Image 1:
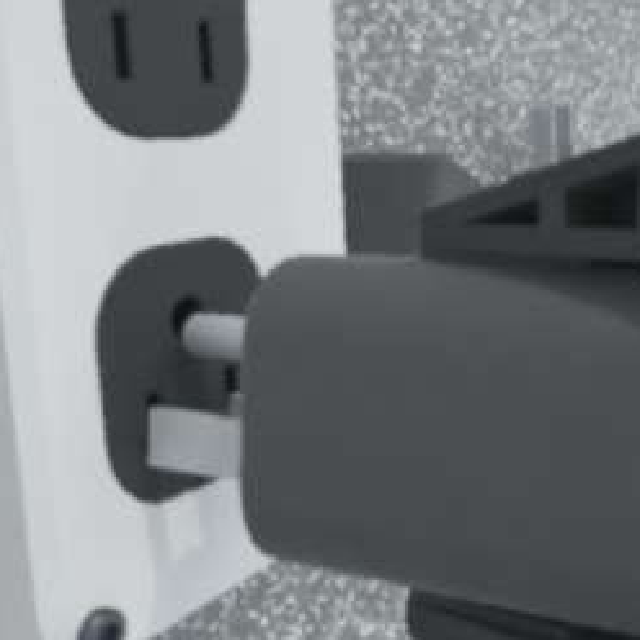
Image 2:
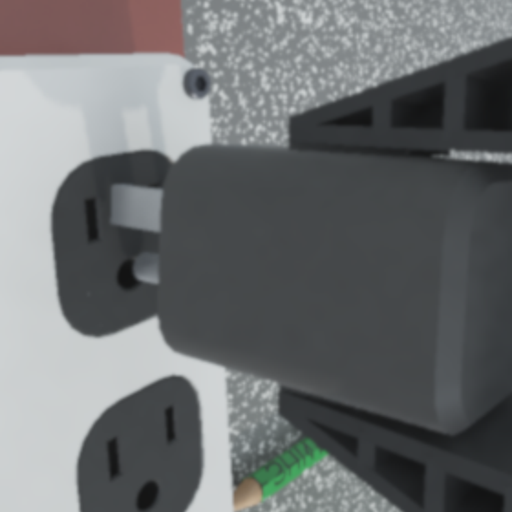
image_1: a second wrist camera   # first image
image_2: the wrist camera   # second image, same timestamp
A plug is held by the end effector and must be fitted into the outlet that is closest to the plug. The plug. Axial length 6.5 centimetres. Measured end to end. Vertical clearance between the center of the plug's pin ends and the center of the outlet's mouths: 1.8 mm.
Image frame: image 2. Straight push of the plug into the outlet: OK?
No. Twist the plug 8° counterclockwise, as seen from its rear end. Move the plug 0.21 cm down in the image and 0.13 cm towards the camera. Then push it straight in.
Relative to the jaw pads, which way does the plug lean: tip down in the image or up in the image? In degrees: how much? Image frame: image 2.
0°
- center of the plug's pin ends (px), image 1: (193, 383)
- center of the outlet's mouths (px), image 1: (193, 366)
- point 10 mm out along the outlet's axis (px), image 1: (260, 373)
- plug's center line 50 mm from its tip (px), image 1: (588, 431)
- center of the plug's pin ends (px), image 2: (144, 231)
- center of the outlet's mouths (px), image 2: (128, 241)
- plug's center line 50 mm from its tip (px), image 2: (399, 275)
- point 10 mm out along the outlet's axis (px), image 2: (169, 248)
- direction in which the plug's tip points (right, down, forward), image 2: [-0.85, -0.08, 0.52]
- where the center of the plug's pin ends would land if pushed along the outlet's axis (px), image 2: (137, 230)
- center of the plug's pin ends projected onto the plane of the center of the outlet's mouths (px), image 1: (182, 382)
